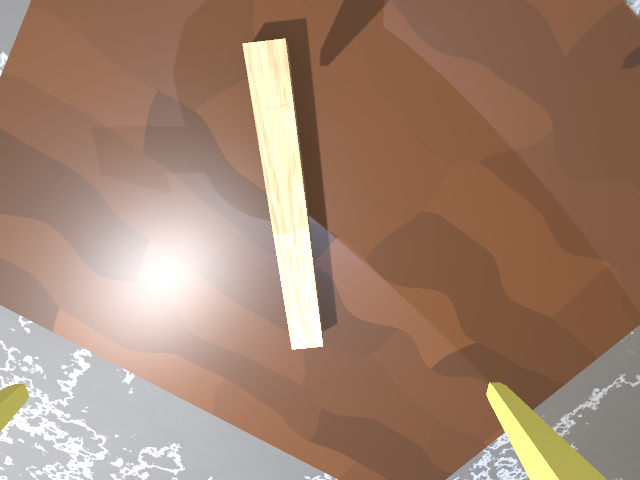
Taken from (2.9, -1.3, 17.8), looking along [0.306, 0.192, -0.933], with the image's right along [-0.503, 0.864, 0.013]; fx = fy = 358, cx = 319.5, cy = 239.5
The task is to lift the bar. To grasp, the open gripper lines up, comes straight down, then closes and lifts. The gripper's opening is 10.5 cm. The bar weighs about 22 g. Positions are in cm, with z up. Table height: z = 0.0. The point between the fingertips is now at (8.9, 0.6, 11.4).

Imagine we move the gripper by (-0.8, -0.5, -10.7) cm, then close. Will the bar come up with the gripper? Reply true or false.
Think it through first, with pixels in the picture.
Open fingertips: (182, 213) and (393, 214)
Their height above the table: 0.7 cm
Way in: clear.
The fingers overlap it by 0.6 cm from their tips.
Width at the pads: 1.7 cm
Once gripped, the pads press on it about 5° from head-on.
Weight: about 22 g
Center of mass: (290, 214), 0.1 cm horizontally from the middle of where it's gripped
The pads can hold that.
Answer: true

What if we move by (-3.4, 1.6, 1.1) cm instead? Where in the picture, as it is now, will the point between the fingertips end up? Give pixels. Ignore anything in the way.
(415, 342)
